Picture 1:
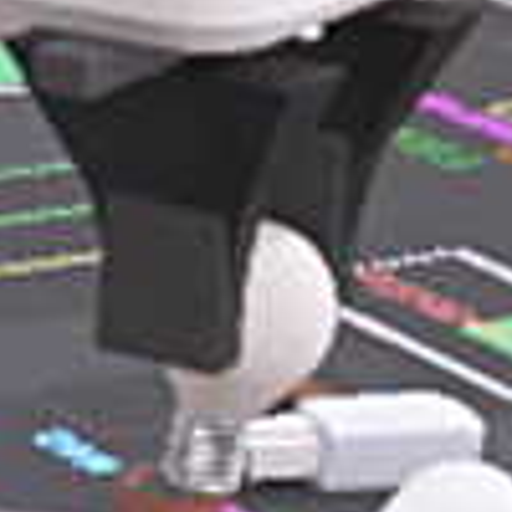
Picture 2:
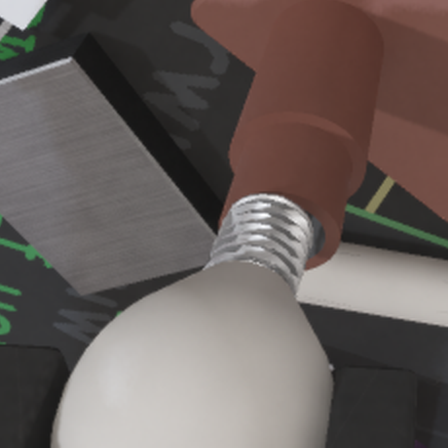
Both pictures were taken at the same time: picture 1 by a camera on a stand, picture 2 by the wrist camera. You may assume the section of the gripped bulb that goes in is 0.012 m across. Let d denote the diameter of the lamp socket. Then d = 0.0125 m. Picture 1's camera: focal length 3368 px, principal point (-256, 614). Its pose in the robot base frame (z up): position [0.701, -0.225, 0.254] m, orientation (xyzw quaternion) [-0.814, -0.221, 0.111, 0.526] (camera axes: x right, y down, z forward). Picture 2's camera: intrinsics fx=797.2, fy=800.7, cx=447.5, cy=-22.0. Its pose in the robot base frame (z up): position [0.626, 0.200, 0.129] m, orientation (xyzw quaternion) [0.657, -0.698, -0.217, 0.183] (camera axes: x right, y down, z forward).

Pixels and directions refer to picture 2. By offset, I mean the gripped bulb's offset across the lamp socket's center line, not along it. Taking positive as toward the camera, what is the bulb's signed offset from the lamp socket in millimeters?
+3.5 mm

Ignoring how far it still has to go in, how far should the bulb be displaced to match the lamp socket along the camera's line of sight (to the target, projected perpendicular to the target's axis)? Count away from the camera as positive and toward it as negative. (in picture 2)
+3.5 mm

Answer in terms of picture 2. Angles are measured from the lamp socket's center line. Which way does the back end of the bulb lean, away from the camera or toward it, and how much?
Toward the camera, 6.4 degrees.

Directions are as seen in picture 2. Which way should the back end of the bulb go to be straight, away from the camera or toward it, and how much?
Away from the camera, 6.4 degrees.

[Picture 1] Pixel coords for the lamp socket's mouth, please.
(174, 483)

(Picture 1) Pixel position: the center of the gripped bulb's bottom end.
(199, 477)

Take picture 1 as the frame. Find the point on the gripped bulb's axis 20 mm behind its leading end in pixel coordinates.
(230, 358)

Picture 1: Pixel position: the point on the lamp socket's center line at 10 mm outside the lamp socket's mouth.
(181, 422)

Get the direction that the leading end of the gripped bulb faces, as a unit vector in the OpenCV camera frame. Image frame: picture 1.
[-0.17, 0.87, 0.46]

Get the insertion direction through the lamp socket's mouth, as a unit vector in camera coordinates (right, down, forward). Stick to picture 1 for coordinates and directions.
[-0.05, 0.91, 0.42]

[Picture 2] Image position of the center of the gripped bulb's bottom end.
(270, 225)

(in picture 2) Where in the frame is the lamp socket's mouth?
(279, 233)

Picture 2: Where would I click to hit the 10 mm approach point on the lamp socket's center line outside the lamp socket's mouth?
(263, 298)

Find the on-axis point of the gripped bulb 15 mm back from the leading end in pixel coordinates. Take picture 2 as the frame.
(237, 319)

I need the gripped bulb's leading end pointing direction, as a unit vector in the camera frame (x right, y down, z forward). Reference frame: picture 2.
[0.05, -0.44, 0.90]

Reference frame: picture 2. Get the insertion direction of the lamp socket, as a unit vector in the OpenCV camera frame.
[0.03, -0.54, 0.84]

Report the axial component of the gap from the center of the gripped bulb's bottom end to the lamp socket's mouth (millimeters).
1.8

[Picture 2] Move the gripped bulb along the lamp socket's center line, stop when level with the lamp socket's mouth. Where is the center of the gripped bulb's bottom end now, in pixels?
(273, 214)

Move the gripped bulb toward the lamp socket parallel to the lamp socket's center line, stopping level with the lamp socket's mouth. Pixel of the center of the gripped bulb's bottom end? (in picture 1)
(198, 488)

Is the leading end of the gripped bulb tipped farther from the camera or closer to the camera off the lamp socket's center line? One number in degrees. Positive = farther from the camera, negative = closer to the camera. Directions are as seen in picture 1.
+1.5

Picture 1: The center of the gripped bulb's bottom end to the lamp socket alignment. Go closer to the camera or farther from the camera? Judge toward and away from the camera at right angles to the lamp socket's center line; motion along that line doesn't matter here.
farther

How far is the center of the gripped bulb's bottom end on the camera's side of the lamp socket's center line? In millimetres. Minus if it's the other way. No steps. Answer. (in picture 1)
+1.1

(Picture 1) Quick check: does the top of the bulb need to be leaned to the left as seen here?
Yes.
